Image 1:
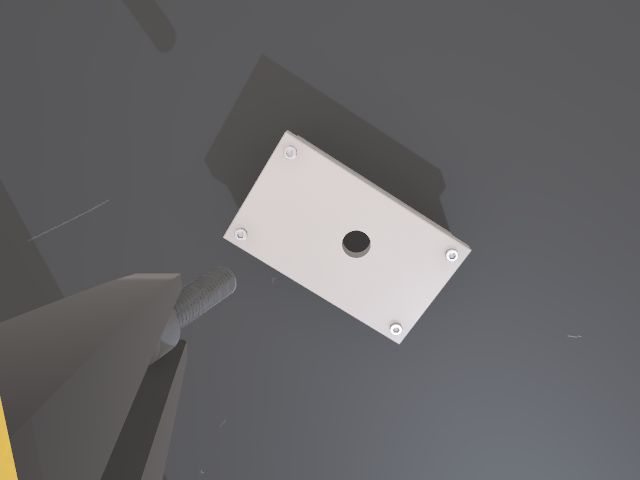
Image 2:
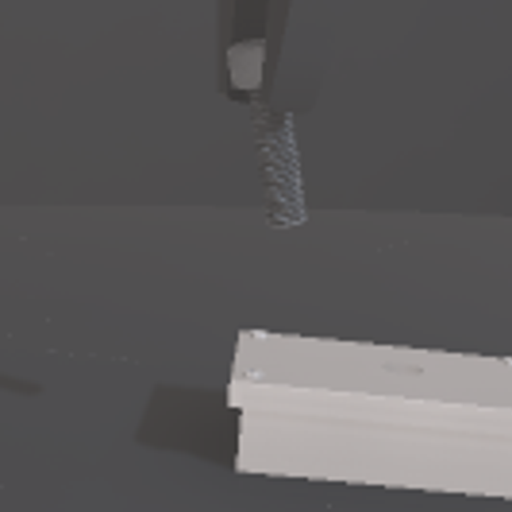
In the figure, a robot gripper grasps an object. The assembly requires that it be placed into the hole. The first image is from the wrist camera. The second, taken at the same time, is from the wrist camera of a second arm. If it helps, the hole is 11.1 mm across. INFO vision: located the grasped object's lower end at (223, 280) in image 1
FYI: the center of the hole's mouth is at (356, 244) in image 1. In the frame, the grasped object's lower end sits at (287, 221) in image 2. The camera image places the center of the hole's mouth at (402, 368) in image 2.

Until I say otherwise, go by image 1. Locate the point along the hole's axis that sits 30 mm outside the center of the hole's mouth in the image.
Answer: (355, 271)
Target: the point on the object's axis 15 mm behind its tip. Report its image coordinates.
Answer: (197, 297)
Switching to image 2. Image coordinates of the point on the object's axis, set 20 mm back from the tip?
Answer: (275, 141)
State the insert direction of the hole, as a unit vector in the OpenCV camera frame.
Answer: [-0.11, 0.93, 0.36]
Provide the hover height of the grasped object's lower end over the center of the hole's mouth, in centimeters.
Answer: 4.05
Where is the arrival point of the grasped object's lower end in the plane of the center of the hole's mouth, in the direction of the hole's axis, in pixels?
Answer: (271, 380)
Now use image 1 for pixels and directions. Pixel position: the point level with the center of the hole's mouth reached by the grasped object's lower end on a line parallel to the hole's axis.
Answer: (249, 243)
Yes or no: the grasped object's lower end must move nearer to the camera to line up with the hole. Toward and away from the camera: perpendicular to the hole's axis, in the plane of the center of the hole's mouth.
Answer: Yes
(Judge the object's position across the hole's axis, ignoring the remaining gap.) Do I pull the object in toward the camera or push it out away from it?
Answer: Pull it in toward the camera, 14.0 mm.
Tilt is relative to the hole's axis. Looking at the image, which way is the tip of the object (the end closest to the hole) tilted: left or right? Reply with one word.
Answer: right
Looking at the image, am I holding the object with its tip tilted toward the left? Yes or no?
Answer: No
